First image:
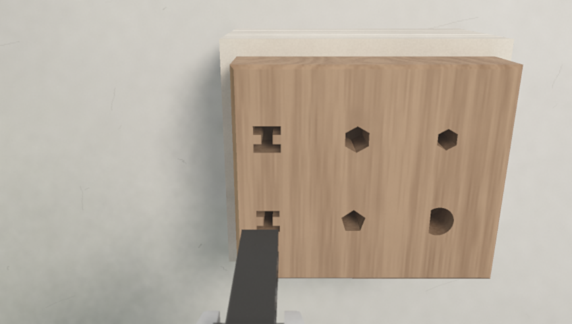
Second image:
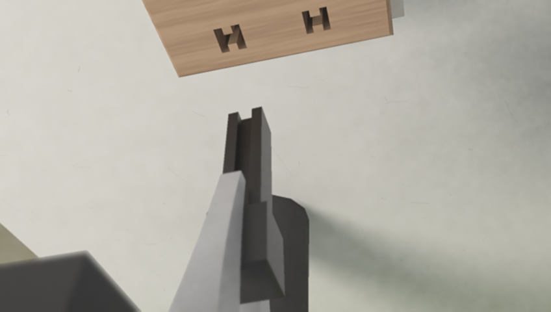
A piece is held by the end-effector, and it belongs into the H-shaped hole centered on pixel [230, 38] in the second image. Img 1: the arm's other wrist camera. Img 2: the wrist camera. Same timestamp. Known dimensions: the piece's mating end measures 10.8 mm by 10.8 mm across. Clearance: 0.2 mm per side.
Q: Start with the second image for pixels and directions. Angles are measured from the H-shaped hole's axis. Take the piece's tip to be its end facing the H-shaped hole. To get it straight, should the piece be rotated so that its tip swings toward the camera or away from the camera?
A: Toward the camera
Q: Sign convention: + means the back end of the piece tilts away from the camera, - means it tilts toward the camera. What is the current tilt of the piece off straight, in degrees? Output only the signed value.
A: -2
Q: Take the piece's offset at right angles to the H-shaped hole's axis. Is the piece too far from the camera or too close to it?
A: Too close to the camera, by 8 mm.
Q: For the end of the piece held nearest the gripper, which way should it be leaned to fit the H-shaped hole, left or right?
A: left
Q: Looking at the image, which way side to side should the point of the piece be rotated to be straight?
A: Right
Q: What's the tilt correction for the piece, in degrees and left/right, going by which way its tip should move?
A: 4° right
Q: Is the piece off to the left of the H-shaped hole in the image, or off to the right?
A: It's off to the right.
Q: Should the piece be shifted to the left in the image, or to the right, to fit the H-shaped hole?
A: It should be shifted to the left.
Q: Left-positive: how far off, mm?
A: -13 mm
